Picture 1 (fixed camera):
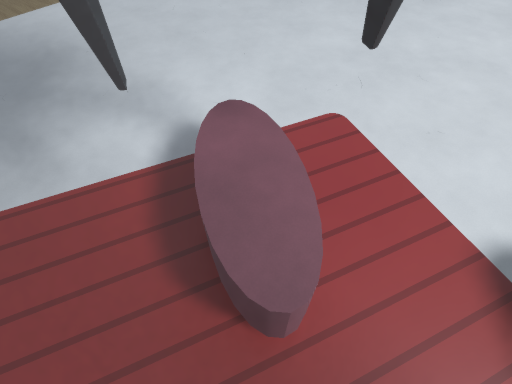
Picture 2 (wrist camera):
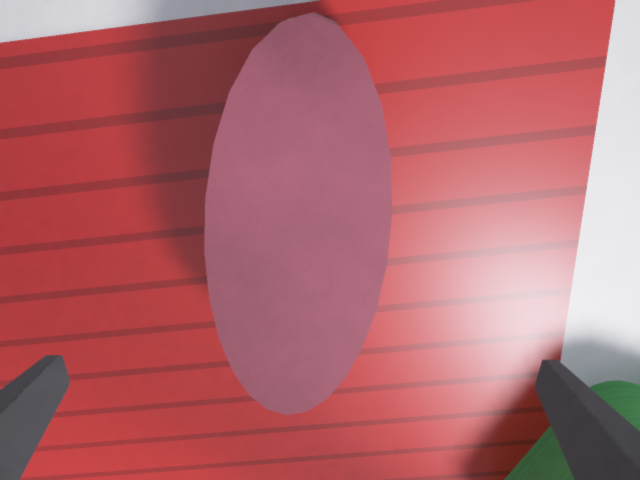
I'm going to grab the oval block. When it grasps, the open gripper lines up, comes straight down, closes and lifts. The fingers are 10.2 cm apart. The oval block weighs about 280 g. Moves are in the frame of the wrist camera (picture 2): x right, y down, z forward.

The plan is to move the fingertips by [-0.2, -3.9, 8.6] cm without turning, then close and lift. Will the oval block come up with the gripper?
Yes

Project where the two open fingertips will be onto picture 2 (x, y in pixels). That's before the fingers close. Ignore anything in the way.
[177, 212] and [431, 214]

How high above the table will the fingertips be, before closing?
1.1 cm
